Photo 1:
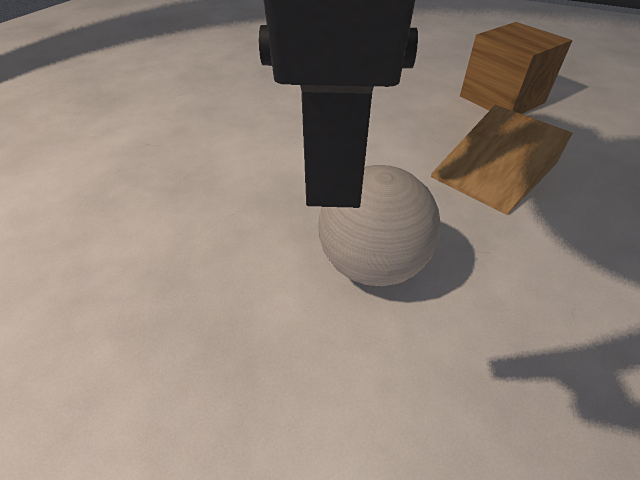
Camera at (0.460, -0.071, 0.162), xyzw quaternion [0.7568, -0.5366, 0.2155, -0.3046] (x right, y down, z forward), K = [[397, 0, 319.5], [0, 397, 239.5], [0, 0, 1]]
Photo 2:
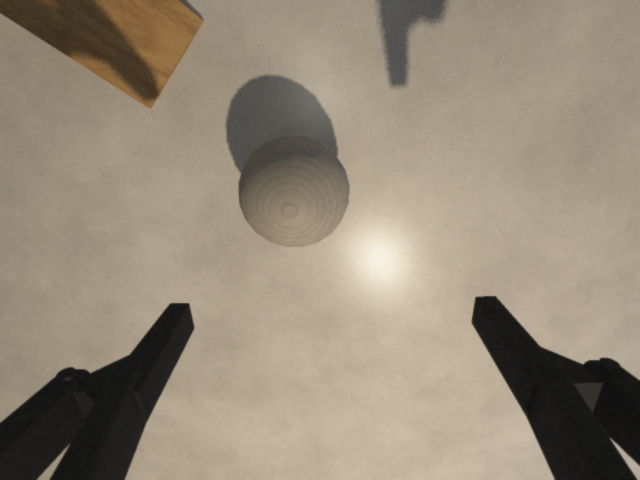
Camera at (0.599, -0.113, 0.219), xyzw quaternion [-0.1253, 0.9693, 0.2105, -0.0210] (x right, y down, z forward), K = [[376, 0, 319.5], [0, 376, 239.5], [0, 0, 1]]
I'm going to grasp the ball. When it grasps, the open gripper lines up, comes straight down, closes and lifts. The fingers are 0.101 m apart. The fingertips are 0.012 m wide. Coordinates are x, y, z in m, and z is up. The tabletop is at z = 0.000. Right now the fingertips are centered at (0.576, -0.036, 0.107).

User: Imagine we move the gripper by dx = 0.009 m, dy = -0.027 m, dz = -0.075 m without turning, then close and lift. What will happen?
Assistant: It's held firmly, and lifts cleanly.

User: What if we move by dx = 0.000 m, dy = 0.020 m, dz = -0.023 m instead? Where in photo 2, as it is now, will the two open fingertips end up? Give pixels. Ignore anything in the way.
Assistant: (204, 320) and (434, 315)

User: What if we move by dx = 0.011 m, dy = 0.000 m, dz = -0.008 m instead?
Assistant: (171, 297) and (439, 291)

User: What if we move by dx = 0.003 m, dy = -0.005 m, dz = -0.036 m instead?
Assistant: (212, 256) and (441, 250)

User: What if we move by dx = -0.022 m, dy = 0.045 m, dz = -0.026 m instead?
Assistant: (245, 368) and (457, 364)
